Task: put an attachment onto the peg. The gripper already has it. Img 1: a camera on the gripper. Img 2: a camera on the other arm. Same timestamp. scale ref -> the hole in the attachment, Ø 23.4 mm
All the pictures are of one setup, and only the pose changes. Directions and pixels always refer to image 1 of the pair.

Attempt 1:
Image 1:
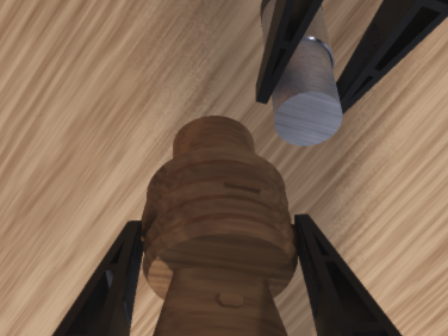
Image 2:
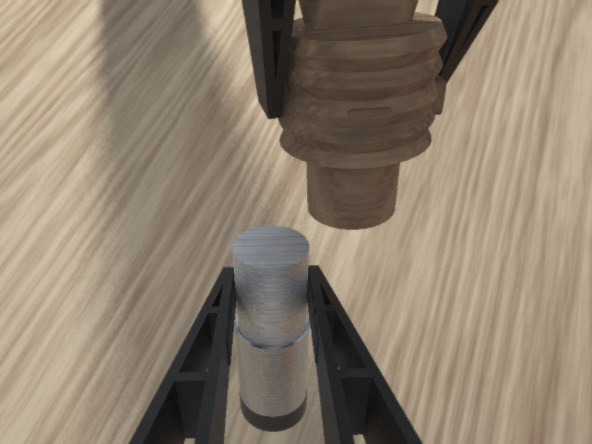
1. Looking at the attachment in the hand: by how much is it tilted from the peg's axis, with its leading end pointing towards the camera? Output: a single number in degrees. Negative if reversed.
0
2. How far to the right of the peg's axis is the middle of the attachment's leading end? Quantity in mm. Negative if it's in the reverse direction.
-32
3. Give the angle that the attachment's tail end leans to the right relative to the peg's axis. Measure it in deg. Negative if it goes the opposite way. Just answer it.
+3
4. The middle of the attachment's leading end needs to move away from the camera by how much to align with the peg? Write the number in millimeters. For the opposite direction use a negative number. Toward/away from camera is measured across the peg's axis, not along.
-8
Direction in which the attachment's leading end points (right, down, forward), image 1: [-0.06, -0.79, 0.61]
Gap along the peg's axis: 1 mm

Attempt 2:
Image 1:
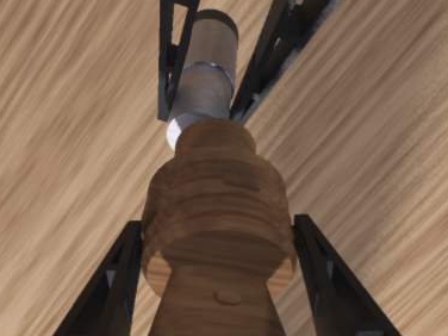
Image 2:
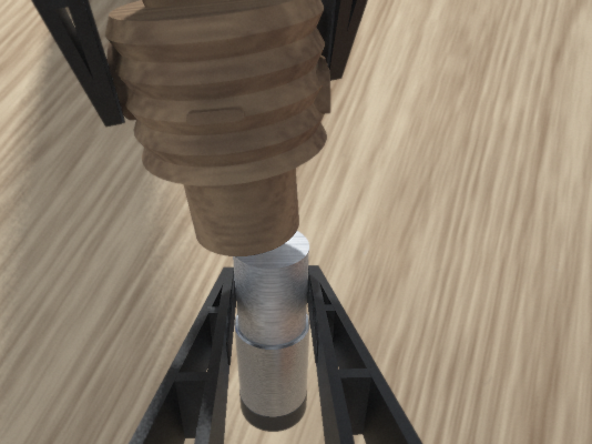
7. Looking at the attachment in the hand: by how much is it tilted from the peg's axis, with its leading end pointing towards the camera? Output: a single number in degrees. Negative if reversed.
-1
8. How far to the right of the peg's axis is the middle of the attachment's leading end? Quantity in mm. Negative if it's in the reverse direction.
+7
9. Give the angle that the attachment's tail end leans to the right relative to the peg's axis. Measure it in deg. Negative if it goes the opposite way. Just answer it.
+5
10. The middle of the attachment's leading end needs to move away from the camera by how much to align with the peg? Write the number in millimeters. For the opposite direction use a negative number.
+3
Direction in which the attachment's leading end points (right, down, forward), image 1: [-0.05, -0.77, 0.64]
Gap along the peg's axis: 9 mm

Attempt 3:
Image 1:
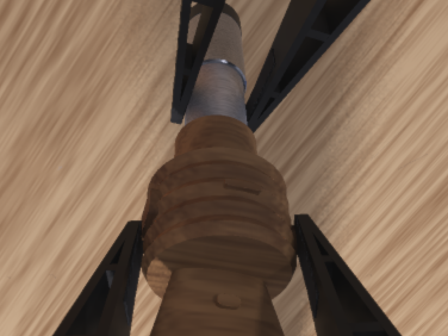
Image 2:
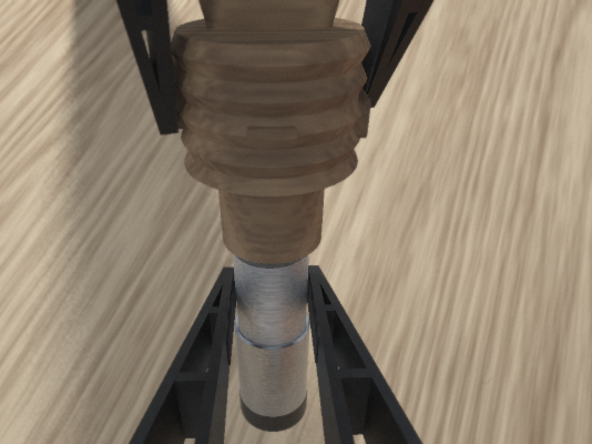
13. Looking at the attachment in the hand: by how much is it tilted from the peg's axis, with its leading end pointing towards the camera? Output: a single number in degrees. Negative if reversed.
0
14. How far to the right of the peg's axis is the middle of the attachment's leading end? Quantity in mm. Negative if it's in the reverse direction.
0
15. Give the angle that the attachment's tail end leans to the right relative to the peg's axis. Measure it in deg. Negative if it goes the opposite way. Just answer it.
0
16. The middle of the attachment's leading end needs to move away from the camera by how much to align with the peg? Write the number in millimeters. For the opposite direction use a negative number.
0
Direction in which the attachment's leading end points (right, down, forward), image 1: [-0.04, -0.79, 0.61]
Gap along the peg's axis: 3 mm

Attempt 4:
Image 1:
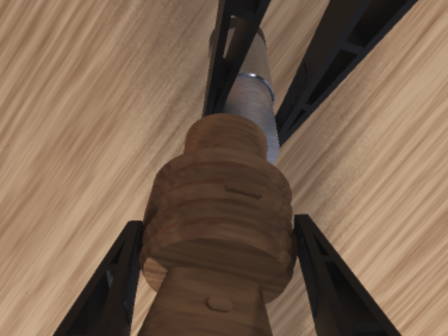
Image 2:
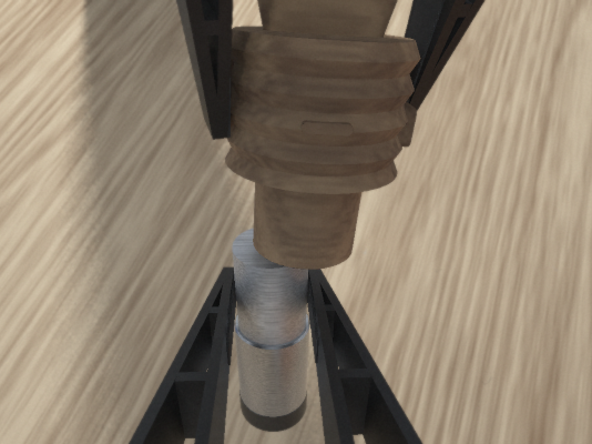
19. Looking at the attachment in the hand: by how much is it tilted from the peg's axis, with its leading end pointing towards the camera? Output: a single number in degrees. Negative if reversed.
+4
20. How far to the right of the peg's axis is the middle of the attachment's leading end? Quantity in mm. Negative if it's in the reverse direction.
-7
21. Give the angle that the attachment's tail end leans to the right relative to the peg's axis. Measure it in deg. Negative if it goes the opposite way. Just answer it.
-6
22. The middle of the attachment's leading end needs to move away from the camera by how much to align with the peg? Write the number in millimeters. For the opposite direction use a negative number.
+6
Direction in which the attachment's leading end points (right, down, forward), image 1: [0.05, -0.81, 0.58]
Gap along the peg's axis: 2 mm

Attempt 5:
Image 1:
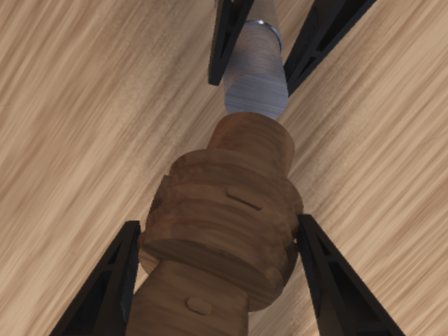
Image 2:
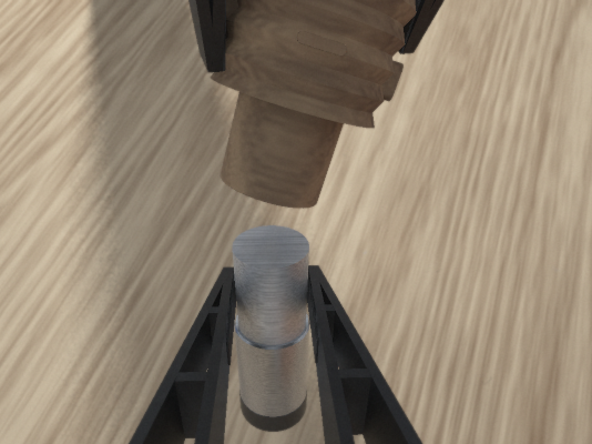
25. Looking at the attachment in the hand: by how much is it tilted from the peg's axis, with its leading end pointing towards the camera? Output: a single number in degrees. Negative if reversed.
+2
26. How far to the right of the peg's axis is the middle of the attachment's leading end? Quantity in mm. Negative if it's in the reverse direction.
-2
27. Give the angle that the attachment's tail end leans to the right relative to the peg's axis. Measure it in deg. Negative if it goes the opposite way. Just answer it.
-20
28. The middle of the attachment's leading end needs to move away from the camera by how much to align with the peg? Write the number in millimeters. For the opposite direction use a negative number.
-5
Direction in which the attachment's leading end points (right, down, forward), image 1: [0.28, -0.81, 0.51]
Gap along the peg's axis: 15 mm
